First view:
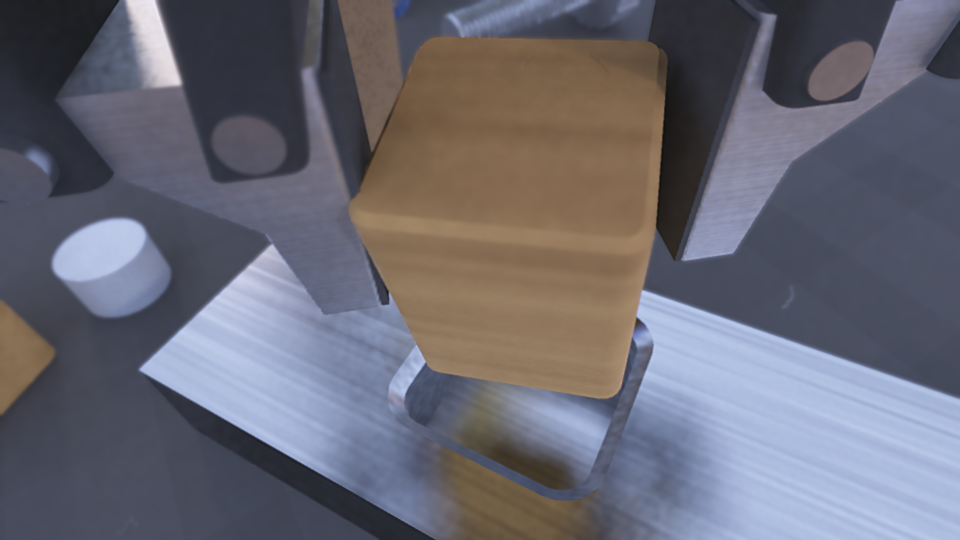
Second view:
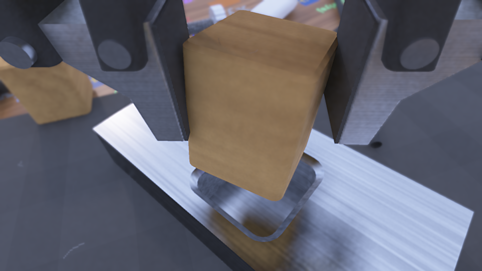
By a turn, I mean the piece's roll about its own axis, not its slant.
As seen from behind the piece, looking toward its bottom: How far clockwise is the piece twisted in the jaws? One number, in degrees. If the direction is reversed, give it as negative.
22
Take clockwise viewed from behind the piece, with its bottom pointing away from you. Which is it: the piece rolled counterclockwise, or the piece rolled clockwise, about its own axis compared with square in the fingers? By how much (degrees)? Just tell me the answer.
Clockwise, 22°
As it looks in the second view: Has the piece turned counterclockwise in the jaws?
No
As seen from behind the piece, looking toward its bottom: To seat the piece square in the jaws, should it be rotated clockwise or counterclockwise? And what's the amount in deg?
Counterclockwise, 22°
